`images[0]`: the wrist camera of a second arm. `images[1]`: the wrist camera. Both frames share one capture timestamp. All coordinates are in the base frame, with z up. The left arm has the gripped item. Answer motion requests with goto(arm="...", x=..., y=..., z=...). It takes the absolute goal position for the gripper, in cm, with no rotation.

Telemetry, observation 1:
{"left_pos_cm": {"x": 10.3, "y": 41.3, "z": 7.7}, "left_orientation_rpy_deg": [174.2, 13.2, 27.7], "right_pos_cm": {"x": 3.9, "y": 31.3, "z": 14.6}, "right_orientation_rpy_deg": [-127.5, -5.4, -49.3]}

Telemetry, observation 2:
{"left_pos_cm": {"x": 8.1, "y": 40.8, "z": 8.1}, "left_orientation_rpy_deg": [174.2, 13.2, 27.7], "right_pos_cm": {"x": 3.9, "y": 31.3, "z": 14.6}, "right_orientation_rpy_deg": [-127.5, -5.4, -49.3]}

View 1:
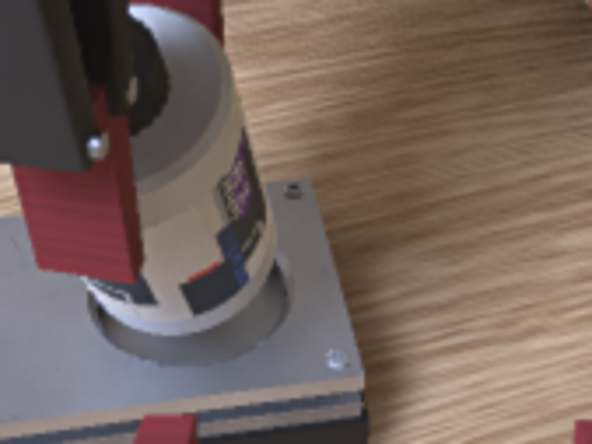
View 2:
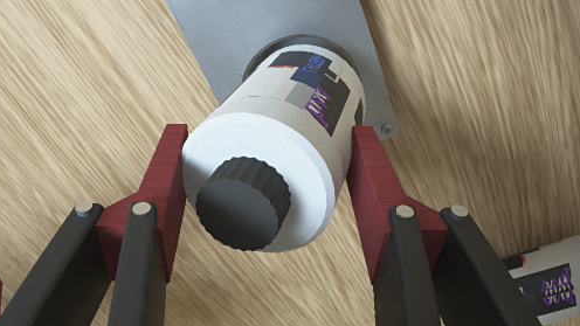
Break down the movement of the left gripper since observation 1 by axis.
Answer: {"x": -2.2, "y": -0.5, "z": 0.4}
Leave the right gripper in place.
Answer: goto(arm="right", x=3.9, y=31.3, z=14.6)
